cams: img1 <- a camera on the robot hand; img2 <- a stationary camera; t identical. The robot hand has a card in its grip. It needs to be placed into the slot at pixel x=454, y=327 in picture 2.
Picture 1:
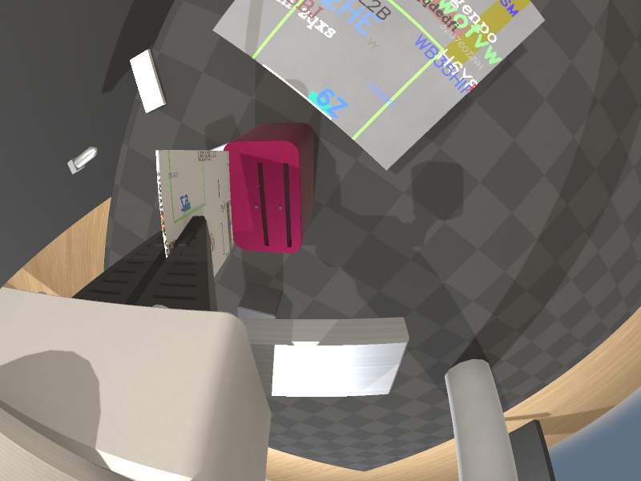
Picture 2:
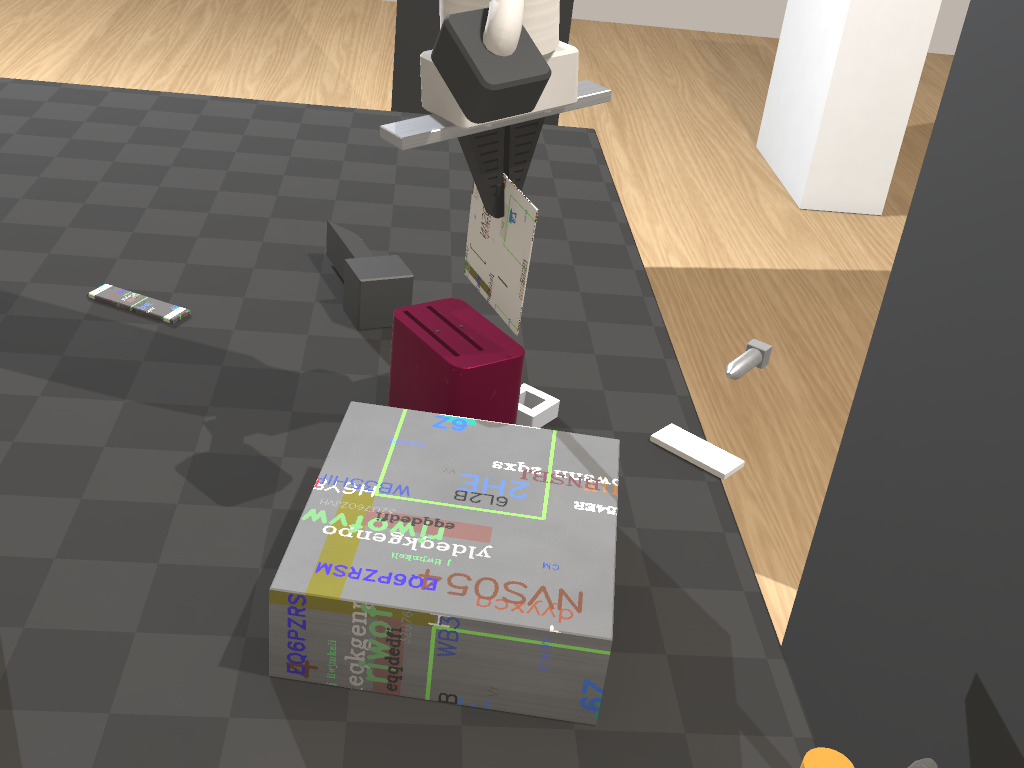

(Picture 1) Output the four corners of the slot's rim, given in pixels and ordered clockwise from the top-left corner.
(257, 162), (262, 162), (269, 246), (264, 245)
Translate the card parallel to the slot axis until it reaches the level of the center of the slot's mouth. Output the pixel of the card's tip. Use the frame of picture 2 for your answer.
(486, 332)
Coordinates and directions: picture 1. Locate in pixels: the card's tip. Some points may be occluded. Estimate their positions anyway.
(229, 200)
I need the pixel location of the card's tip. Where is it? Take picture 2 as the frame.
(490, 303)
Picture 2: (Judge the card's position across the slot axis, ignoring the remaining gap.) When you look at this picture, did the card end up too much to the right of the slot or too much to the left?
right
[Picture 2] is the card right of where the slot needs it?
yes
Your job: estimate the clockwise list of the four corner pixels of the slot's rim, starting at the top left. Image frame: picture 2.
(425, 306), (430, 305), (484, 350), (479, 351)
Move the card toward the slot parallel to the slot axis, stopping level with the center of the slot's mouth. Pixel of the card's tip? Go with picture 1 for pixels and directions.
(240, 188)
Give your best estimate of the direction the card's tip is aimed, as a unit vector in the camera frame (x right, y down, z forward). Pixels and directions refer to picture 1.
[-0.07, -0.29, 0.95]
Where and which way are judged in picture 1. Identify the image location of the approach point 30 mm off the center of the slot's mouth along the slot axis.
(248, 231)
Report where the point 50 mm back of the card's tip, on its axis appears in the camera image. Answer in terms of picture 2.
(499, 233)
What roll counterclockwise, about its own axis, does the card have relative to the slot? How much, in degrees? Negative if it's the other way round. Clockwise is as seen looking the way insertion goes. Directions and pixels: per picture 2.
1
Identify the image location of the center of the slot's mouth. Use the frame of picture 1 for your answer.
(263, 206)
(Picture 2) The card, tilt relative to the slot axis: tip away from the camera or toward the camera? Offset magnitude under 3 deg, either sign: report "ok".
away
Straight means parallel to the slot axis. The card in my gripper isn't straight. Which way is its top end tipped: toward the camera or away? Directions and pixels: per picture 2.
Toward the camera.
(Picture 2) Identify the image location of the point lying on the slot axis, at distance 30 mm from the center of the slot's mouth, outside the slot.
(458, 278)
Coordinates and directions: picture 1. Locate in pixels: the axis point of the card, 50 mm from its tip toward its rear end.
(202, 219)
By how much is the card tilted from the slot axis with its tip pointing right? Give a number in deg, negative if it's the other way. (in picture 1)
-10
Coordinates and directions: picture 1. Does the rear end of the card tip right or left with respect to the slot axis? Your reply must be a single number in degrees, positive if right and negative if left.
10
